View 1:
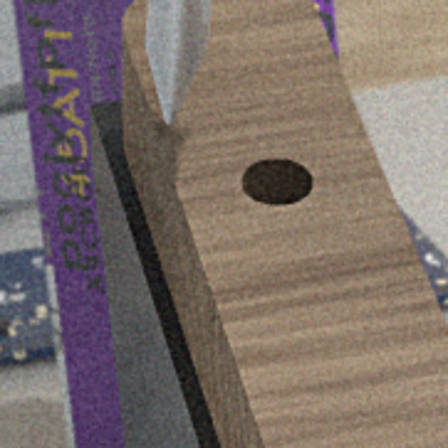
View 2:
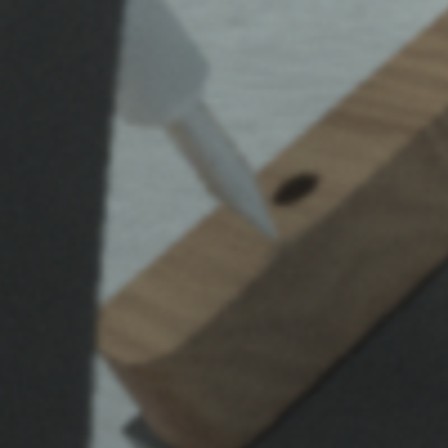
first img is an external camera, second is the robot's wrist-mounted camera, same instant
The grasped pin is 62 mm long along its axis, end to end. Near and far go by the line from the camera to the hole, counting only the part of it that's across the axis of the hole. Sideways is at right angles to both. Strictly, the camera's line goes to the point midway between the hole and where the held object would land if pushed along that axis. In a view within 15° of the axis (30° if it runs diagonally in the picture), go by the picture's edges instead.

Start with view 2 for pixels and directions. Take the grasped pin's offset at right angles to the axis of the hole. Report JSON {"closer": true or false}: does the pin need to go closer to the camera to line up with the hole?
{"closer": false}

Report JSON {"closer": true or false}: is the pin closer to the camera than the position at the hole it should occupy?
{"closer": true}

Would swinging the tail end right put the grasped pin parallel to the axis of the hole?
Yes

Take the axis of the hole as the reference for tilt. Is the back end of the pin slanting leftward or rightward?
It slants leftward.

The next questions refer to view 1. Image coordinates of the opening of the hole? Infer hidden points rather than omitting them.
(277,181)

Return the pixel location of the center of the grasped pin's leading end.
(169,121)

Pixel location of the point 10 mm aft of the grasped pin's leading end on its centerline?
(177,27)

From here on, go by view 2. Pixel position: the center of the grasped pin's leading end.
(273,237)

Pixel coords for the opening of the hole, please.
(295,189)

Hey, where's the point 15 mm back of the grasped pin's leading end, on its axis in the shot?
(194,131)

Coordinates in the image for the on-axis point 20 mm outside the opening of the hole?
(210,46)

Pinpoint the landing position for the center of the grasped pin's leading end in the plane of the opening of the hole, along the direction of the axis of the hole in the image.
(280,248)

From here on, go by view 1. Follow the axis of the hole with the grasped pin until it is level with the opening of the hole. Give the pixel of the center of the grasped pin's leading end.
(169,134)

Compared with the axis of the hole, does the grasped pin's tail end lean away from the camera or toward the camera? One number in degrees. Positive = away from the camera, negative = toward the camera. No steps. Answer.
4
